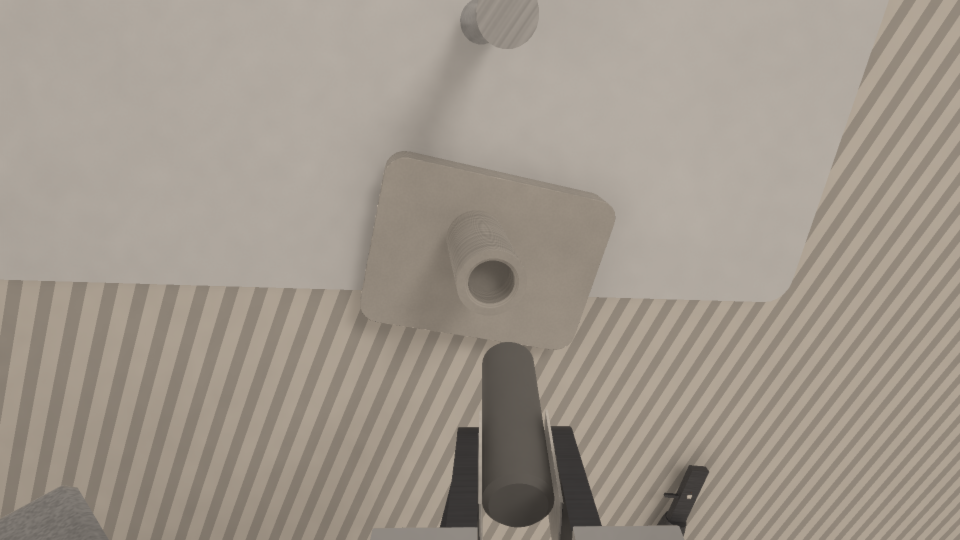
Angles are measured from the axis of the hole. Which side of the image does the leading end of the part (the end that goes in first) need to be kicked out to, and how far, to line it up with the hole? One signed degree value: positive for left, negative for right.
8°
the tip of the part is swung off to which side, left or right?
right
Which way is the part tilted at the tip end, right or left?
Right
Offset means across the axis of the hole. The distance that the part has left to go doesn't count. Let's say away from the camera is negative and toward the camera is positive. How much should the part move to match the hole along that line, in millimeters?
+11 mm
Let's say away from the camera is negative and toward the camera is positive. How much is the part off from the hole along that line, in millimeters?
-11 mm
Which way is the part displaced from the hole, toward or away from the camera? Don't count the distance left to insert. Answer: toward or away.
away
